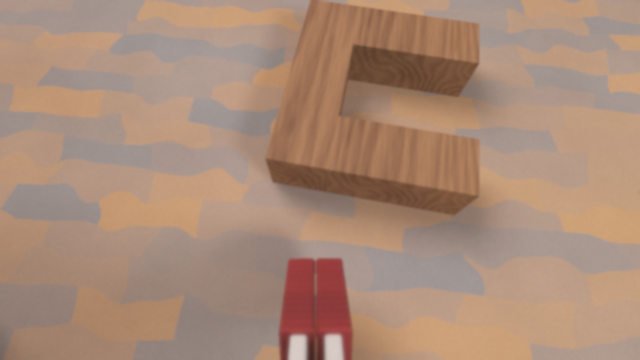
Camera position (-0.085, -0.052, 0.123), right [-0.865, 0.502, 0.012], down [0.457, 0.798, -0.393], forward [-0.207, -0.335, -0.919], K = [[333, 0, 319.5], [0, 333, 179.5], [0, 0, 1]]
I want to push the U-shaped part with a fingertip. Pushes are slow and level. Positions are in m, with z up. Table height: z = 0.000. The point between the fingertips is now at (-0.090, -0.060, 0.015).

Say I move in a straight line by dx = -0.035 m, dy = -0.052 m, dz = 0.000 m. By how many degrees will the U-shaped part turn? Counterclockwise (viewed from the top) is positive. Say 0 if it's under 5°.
-10

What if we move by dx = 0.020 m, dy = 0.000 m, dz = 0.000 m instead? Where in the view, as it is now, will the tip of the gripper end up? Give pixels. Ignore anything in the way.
(256, 324)
